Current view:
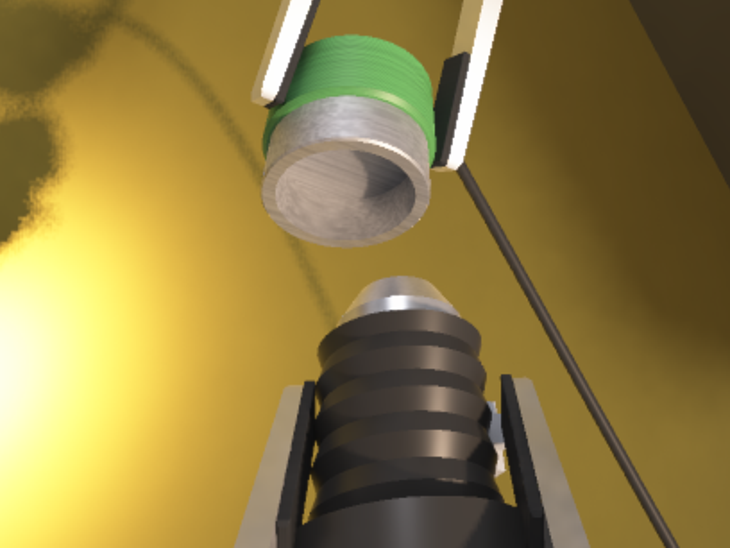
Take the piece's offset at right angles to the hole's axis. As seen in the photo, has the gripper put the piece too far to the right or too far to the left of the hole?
It has put it too far to the right.

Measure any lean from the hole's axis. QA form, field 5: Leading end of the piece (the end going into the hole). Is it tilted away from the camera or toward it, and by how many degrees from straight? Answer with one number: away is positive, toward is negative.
-3°

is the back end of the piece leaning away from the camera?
yes

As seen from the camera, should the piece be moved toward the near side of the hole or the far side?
near

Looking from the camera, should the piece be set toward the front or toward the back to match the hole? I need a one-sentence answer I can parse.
It should be set toward the front.

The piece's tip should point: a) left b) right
b

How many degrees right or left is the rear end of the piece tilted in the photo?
3° right.
